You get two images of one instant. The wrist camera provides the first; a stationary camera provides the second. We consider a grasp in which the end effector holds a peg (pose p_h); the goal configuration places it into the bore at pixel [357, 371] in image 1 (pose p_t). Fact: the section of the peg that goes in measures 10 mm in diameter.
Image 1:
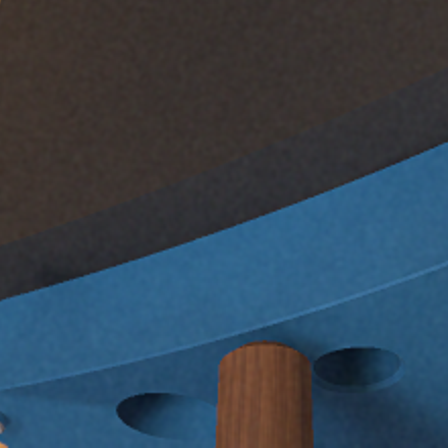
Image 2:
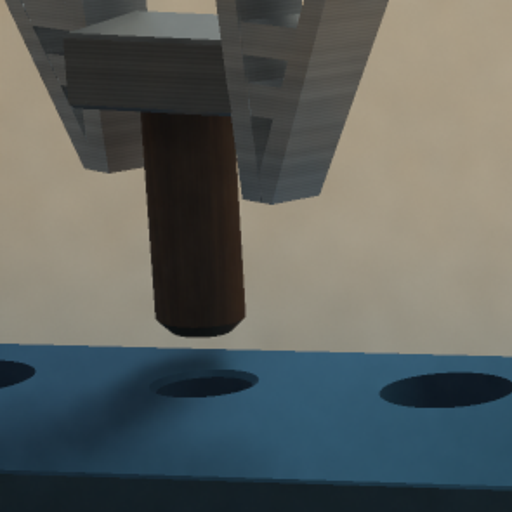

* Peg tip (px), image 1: (264, 356)
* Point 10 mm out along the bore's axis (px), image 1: (359, 443)
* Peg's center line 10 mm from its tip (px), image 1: (264, 433)
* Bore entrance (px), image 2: (204, 383)
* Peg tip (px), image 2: (201, 330)
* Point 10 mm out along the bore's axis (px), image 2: (195, 293)
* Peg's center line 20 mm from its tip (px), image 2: (190, 155)
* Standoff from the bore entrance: 3 mm
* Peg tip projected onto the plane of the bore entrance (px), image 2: (204, 353)
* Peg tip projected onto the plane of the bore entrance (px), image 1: (265, 336)
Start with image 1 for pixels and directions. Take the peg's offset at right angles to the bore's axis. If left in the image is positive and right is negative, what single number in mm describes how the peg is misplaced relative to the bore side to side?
+11 mm
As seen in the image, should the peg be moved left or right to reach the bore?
Right
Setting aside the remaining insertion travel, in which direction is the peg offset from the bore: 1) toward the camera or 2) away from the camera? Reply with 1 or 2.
1
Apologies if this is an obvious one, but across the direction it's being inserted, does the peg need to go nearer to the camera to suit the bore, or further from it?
further
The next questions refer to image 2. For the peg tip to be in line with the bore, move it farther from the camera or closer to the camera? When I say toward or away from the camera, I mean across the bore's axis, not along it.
Closer
